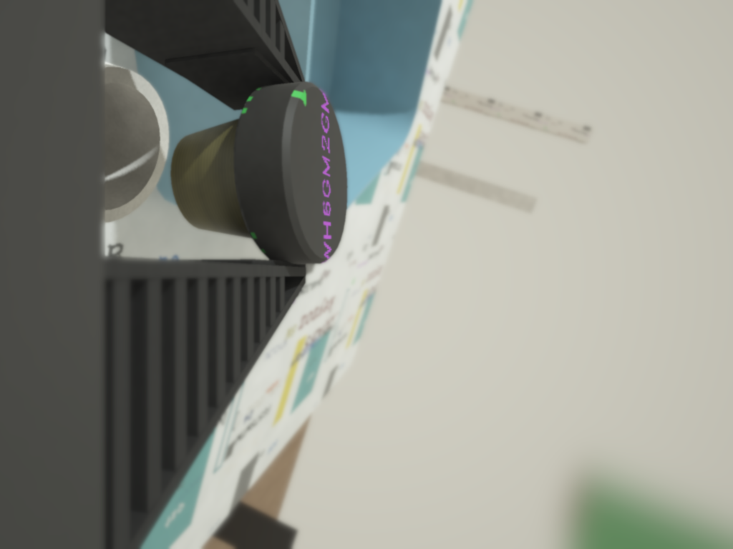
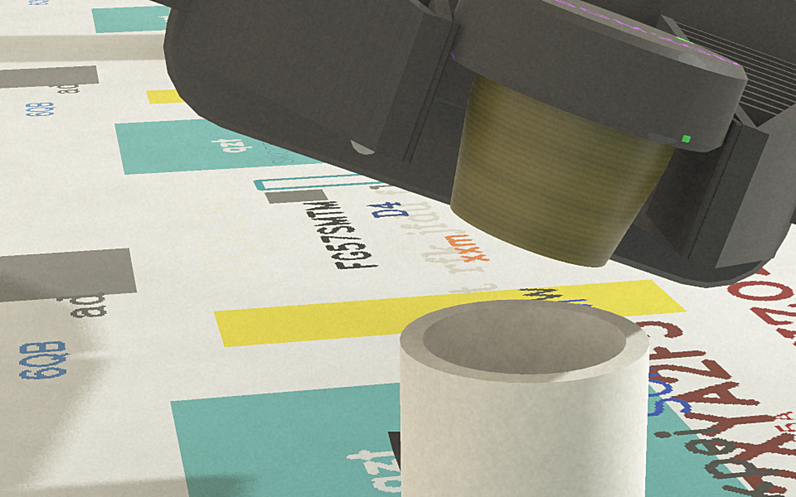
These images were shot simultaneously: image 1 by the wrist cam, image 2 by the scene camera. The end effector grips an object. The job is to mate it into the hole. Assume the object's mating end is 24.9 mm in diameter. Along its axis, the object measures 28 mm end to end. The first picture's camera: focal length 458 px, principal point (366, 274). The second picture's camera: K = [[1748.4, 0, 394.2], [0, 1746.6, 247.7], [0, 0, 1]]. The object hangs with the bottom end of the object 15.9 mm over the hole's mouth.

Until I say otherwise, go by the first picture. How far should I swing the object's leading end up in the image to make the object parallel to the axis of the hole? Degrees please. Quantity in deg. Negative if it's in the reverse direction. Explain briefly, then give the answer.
Leading end at (201, 182)
20 mm back along its center line: (288, 177)
If it were straight, that would be at (284, 213)
The difference has a component of 34.3 px up in the image
At about 4.94 px/mm, that's 34.3 / 4.94 = 6.9 mm
Its back end leans asin(6.9 / 20) = 20° that way, so its leading end points down in the image
So: 20

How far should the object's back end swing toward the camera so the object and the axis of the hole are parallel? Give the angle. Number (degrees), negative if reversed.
-3

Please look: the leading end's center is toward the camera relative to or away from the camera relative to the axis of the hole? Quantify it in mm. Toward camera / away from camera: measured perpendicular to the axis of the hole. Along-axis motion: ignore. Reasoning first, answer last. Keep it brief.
The first picture: leading end at (201, 182), hole at (115, 149)
The second picture: leading end at (527, 234), hole at (523, 338)
Let g be the gap along the axis, d the offset away from the first picture's camera, and s the offset downward in the first picture
s ≈ 0.4 mm
In the first picture it looks 16.8 mm out along the axis: 0.74 g + 0.67 d = 16.8
In the second picture it looks 12.5 mm out along the axis: 0.94 g - 0.33 d - 0.03 s = 12.5
Solving: g = 15.9 mm, d = 7.5 mm
So: away, 7.5 mm

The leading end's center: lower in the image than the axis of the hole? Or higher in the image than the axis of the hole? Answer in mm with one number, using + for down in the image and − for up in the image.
0.4
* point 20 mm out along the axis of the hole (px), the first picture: (198, 180)
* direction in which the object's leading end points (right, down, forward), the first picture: [-0.97, 0.00, 0.25]
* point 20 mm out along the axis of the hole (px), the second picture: (525, 186)
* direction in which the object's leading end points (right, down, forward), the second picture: [-0.34, 0.92, 0.21]
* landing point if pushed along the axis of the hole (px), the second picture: (526, 358)
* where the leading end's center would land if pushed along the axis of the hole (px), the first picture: (139, 160)

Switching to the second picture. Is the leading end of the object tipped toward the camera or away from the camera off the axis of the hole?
toward

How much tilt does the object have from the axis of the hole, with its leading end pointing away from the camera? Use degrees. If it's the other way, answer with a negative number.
-5
